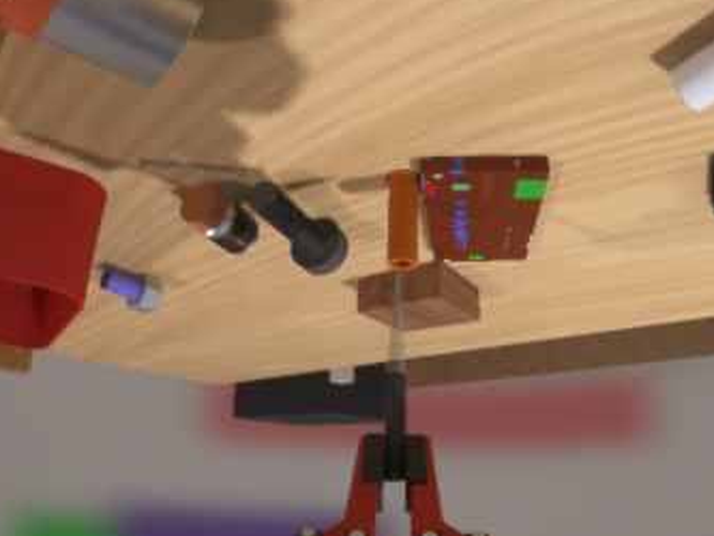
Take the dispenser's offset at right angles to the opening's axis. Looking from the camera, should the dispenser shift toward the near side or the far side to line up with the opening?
Far side
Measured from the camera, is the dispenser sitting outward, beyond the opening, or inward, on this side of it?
Inward
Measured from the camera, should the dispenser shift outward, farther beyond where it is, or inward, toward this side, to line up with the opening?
Outward
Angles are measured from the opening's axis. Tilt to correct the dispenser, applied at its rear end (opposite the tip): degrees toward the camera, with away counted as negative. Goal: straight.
3°
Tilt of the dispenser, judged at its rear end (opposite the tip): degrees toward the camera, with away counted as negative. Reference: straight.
-3°
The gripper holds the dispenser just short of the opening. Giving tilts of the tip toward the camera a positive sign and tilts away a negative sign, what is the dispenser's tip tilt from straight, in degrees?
+3°
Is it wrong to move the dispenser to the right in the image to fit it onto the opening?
No
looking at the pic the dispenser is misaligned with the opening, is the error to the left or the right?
to the left
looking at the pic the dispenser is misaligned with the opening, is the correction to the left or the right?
to the right
